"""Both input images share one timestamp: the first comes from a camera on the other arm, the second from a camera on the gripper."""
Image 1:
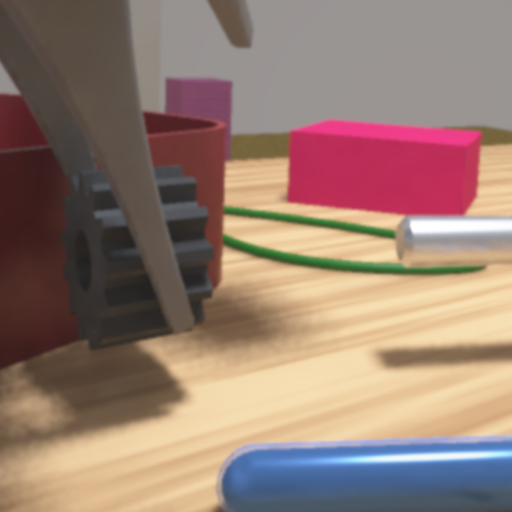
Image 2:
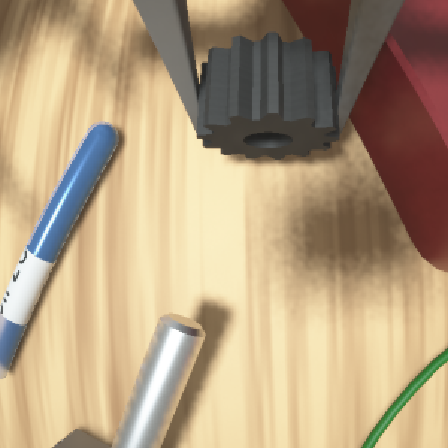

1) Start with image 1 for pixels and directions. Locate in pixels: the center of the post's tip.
(400, 241)
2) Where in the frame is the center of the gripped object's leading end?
(181, 247)
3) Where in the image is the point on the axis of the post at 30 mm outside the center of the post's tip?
(276, 243)
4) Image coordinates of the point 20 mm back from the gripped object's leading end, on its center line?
(90, 259)
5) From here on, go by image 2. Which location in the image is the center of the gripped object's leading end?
(268, 140)
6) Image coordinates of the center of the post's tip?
(185, 320)
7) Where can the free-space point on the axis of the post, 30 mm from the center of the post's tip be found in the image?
(229, 211)
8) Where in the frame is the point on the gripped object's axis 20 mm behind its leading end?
(268, 73)
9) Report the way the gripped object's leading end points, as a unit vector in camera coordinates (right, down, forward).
[0.00, 0.98, -0.22]
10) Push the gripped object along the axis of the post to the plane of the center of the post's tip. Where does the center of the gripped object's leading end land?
(193, 323)
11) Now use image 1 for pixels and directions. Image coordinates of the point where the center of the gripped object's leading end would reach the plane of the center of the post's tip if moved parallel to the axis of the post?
(397, 243)
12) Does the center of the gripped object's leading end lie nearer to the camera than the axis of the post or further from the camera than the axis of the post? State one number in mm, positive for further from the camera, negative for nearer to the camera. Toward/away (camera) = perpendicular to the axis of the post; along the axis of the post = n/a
+2
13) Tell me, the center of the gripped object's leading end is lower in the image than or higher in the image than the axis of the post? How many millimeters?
0 mm
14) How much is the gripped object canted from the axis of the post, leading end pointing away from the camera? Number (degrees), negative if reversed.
+21
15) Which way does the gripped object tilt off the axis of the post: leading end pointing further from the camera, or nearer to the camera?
Further
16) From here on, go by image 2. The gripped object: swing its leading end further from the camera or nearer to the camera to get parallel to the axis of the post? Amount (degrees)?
Further, 4°
